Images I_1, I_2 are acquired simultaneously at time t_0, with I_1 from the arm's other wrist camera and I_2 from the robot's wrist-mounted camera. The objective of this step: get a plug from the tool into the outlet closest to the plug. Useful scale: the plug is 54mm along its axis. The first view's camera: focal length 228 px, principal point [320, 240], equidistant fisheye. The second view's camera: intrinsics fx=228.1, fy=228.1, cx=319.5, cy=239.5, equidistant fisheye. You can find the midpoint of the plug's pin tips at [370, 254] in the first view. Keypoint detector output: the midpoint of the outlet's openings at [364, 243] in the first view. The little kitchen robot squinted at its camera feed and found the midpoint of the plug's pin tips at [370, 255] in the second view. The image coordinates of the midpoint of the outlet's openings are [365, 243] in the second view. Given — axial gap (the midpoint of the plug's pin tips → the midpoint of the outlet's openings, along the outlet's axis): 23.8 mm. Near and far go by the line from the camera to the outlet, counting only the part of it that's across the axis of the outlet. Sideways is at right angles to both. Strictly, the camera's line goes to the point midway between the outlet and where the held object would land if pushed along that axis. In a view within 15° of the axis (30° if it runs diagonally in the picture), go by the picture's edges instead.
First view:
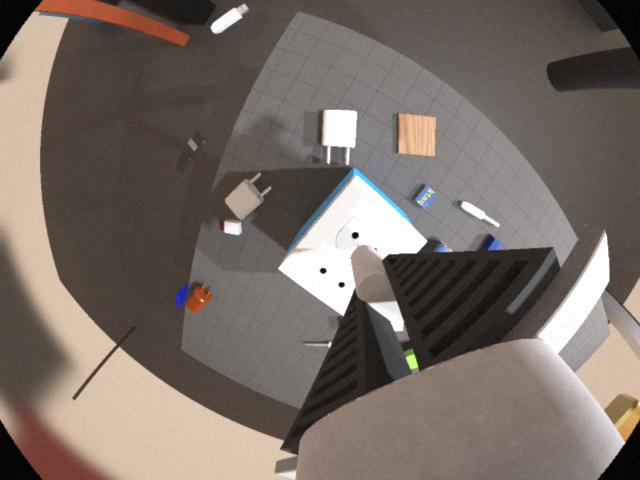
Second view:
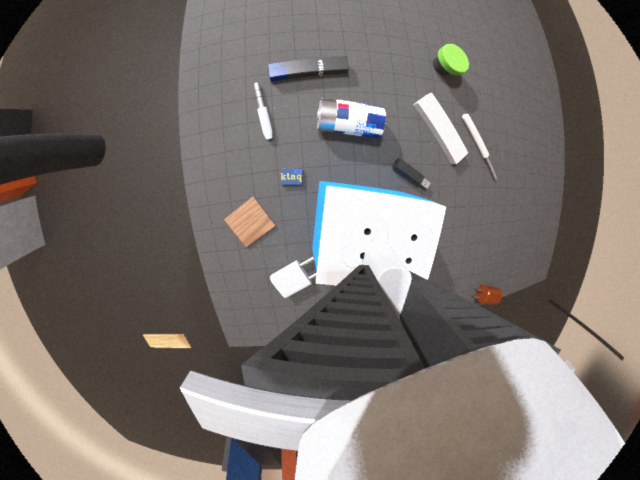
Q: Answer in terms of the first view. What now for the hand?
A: It's lined up and straight, so slide it straight in.
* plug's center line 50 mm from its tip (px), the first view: [387, 295]
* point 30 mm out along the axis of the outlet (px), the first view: [371, 258]
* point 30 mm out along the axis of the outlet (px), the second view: [372, 259]
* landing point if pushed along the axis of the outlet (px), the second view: [365, 243]
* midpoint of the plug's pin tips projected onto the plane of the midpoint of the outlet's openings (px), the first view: [365, 243]
